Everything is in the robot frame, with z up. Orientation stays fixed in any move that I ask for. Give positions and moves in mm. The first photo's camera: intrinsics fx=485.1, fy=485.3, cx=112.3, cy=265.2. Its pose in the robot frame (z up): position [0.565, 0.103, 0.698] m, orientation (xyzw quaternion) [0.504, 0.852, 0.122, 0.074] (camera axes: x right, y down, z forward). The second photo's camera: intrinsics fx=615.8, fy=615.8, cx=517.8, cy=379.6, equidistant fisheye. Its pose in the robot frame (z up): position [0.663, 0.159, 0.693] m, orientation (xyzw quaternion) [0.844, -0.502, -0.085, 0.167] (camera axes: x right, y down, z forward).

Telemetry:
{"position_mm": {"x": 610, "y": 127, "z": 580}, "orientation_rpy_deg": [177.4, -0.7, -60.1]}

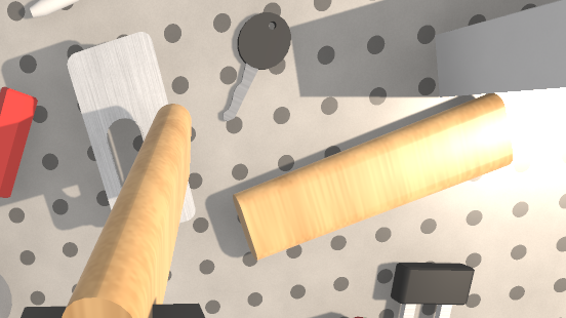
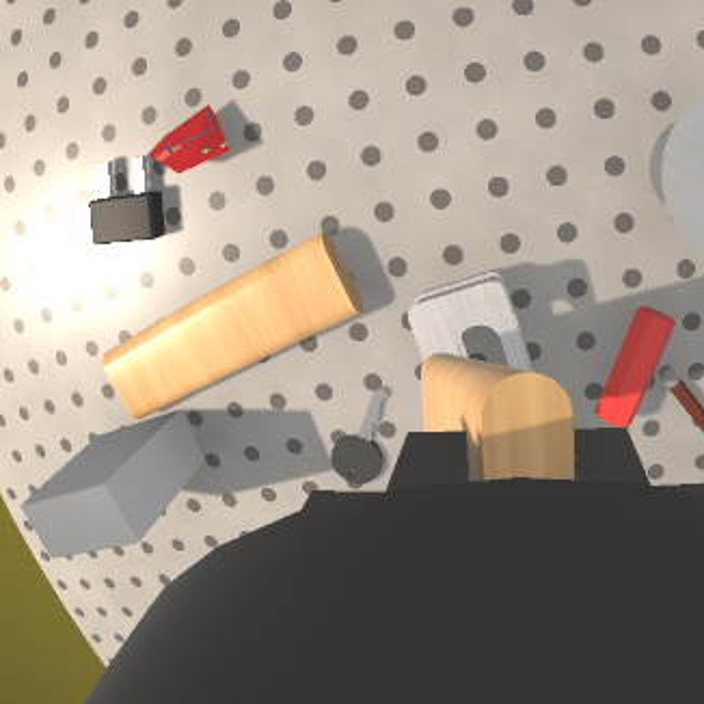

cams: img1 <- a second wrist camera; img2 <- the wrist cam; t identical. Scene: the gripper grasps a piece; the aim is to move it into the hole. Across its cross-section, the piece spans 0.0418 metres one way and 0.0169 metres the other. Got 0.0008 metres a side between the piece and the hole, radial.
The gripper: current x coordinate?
610
